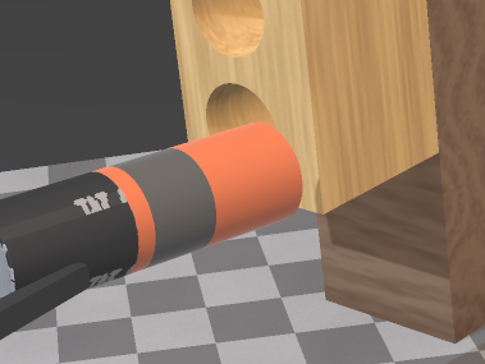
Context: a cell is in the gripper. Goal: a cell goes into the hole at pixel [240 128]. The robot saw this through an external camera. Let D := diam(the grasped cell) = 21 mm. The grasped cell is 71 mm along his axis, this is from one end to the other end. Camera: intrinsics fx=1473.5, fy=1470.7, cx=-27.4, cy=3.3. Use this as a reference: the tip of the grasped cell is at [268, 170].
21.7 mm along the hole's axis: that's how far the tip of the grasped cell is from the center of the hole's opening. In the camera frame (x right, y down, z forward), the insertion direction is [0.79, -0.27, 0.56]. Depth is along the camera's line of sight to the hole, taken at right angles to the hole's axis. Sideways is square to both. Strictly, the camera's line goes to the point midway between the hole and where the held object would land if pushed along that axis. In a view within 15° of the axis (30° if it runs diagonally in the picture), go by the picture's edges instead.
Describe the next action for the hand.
Swing the cell's rear end 6° down in the image and 3° closer to the camera, pivoting on its tip. Shift the cell 0.011 m up in the image and 0.026 m farther from the camera. Then guide it straight in.

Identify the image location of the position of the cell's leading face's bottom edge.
[287, 218]

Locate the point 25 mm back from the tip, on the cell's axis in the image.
[173, 201]

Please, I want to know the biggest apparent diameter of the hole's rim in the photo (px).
96

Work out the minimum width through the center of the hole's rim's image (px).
63

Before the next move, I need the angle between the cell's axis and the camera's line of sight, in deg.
52

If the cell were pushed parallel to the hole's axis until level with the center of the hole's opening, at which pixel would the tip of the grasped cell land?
[336, 137]

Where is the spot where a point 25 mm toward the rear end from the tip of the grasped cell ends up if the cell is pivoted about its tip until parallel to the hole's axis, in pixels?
[183, 213]
